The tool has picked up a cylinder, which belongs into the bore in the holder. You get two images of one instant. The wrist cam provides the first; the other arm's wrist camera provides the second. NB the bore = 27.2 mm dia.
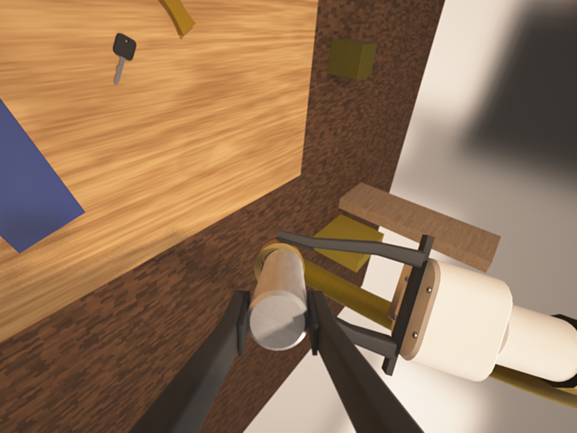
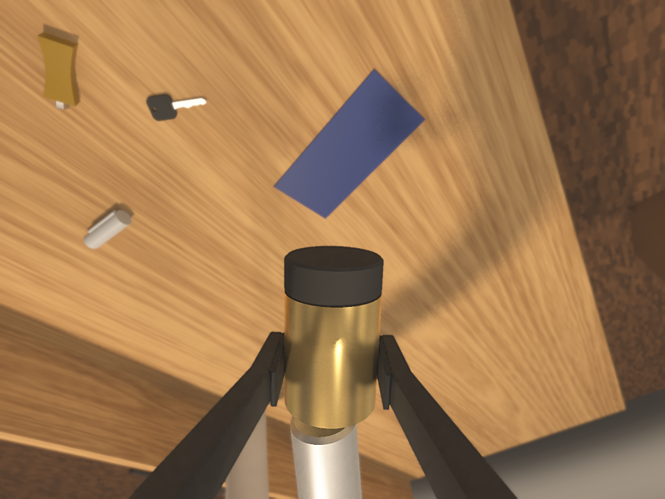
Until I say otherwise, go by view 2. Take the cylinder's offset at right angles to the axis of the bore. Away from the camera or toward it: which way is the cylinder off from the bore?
toward
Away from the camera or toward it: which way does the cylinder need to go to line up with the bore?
away
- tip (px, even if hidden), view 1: (283, 267)
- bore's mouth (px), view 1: (279, 268)
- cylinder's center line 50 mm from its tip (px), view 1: (280, 291)
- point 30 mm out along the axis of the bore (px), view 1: (279, 276)
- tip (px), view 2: (322, 416)
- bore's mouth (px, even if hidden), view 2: (330, 397)
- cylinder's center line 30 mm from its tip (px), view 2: (328, 478)
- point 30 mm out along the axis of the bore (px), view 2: (328, 461)
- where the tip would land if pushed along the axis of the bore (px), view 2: (323, 400)
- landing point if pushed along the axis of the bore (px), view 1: (283, 265)
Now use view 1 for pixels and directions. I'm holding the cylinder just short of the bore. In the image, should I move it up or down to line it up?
down
